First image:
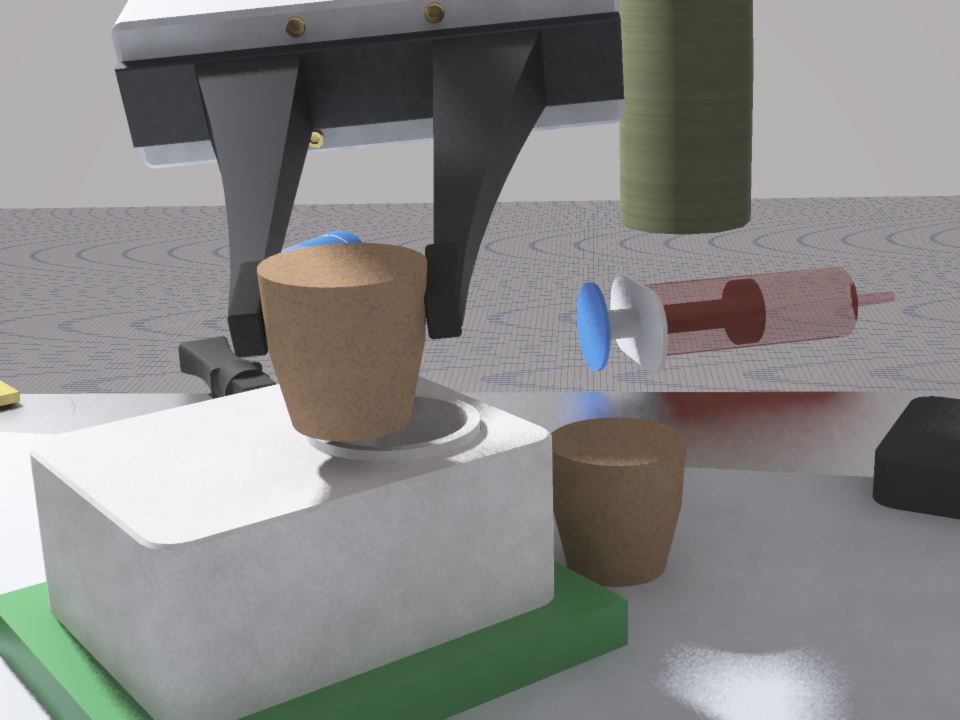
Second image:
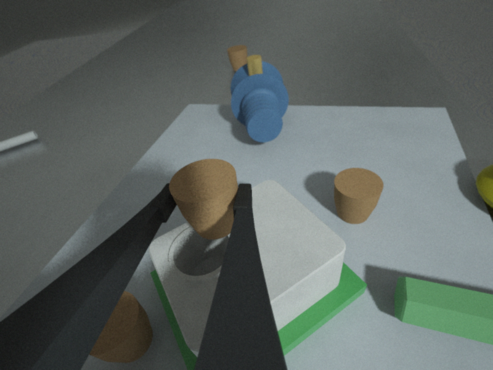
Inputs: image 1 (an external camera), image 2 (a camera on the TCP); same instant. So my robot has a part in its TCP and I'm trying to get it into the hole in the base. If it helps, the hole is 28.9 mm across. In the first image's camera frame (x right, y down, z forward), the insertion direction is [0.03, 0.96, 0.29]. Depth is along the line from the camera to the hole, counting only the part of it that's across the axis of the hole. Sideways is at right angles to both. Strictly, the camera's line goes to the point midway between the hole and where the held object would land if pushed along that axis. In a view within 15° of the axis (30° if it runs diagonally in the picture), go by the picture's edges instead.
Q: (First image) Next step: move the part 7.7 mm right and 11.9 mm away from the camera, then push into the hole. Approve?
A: Not yet. Tilt the part's top 2 degrees away from the camera, pivoting on its leading end. Then make that move, and guide it straight in.
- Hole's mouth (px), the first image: [392, 420]
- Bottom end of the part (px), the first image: [351, 418]
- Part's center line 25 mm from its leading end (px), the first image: [343, 287]
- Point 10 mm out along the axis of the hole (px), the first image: [390, 370]
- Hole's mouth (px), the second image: [201, 249]
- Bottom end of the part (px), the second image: [216, 222]
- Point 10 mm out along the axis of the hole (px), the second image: [196, 237]
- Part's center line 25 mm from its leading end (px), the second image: [205, 186]
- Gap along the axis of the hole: 4.9 mm
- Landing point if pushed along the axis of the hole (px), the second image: [218, 228]
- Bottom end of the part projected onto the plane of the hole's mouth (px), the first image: [353, 443]
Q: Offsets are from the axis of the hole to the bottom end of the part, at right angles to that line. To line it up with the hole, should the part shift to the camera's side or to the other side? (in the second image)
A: the camera's side
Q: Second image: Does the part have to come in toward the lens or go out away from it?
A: in
